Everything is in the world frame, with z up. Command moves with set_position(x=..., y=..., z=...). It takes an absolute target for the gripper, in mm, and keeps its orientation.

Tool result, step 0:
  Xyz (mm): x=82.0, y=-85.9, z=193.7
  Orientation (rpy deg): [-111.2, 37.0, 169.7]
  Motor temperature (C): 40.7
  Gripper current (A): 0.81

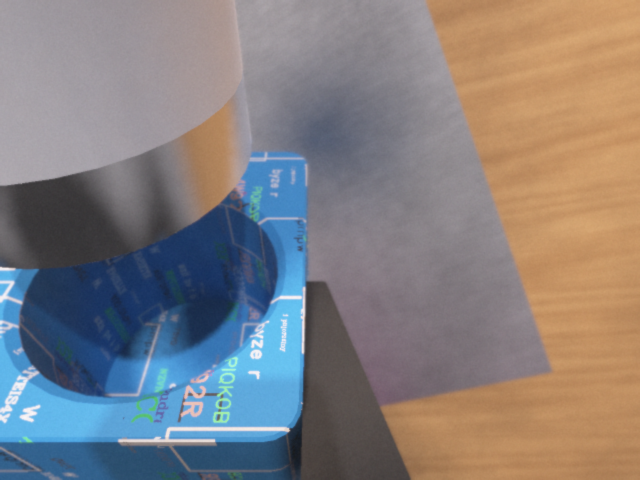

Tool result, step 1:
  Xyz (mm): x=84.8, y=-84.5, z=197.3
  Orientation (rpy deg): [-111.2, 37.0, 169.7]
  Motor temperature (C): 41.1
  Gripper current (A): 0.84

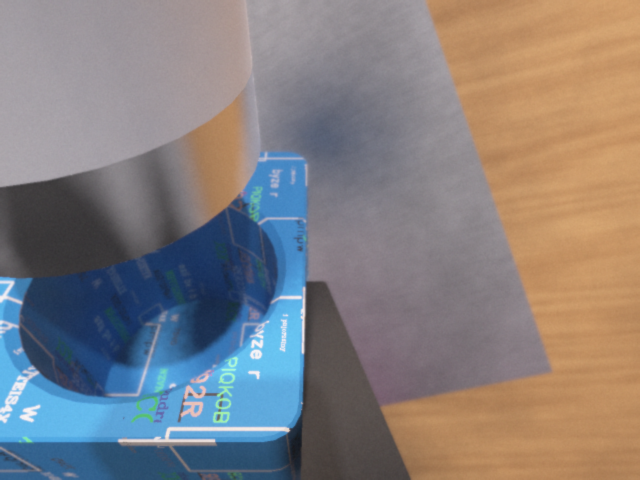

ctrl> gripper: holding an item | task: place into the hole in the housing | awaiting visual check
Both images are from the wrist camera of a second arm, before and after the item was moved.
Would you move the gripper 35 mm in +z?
set_position(x=84.8, y=-84.5, z=232.3)
